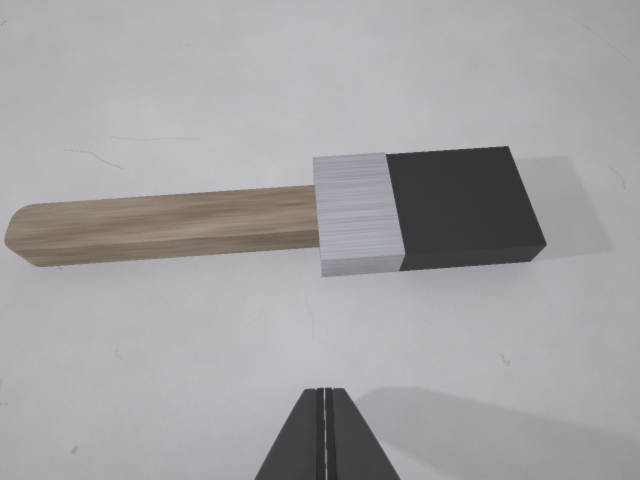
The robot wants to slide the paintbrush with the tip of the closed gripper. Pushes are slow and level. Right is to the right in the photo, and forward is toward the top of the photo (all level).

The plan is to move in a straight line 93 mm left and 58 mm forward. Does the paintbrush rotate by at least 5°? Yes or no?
Yes

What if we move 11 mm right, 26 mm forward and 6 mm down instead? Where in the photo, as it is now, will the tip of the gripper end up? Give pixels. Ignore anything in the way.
[360, 315]

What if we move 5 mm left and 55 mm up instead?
[291, 350]

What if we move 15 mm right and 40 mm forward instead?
[371, 269]

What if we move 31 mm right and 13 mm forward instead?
[430, 352]
